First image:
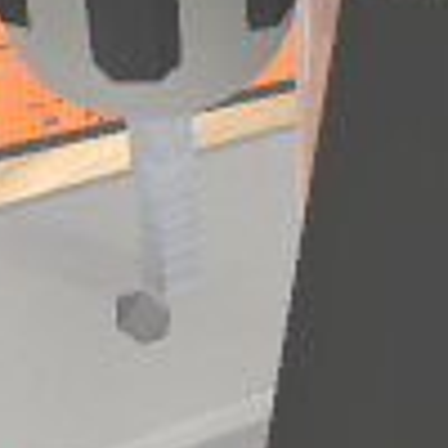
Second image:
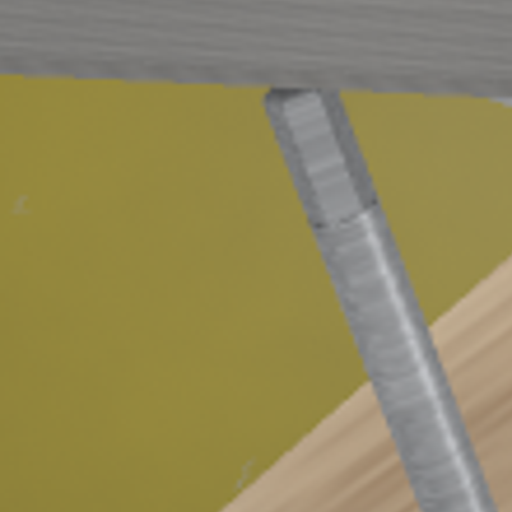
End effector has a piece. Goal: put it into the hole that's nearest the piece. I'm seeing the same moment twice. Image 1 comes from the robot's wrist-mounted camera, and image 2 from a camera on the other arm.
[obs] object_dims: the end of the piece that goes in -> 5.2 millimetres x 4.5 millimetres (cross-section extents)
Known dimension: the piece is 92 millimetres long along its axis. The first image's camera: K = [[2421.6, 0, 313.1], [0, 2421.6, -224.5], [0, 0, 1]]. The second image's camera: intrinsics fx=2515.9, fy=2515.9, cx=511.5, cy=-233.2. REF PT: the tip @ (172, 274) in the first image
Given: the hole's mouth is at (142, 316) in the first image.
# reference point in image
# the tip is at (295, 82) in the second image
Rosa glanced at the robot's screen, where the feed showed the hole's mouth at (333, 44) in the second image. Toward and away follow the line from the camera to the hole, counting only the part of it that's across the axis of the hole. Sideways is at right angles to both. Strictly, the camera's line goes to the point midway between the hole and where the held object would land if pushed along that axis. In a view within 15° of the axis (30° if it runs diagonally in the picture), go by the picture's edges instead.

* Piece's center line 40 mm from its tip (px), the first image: (152, 33)
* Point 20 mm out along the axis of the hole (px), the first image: (221, 189)
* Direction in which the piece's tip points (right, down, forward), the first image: [-0.01, 0.61, 0.79]
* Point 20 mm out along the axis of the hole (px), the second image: (320, 317)
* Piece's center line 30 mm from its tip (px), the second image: (435, 448)
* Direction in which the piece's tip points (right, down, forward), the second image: [-0.32, -0.92, -0.24]
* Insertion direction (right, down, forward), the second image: [0.06, -0.98, -0.18]
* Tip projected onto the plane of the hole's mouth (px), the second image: (297, 36)
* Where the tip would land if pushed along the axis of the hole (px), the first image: (159, 294)

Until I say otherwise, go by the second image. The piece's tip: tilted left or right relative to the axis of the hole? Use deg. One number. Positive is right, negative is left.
-22.1

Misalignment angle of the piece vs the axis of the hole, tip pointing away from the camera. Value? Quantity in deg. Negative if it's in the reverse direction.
-3.1

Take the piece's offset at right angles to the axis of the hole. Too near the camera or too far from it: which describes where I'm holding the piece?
Too far from it.

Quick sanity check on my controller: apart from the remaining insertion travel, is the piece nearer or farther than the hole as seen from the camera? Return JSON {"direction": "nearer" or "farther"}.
{"direction": "farther"}

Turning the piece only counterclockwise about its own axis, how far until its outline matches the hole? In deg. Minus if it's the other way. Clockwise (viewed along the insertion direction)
7.8
